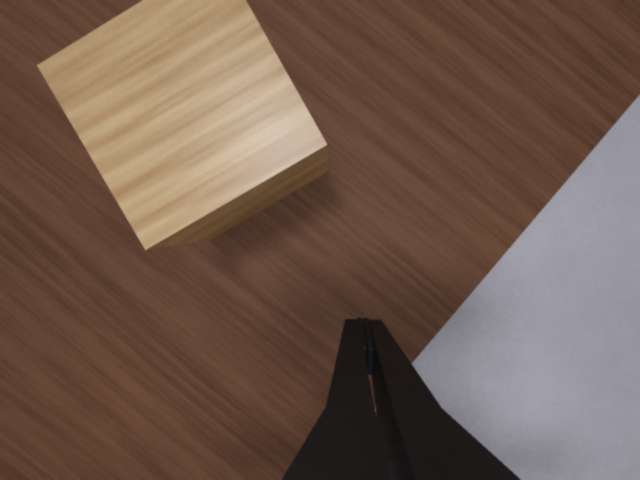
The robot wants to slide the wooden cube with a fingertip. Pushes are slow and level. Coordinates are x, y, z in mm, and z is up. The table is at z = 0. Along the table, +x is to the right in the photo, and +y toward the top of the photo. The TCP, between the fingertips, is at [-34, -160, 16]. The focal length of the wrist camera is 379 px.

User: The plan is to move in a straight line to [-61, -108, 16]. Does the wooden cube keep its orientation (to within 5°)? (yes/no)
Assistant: no
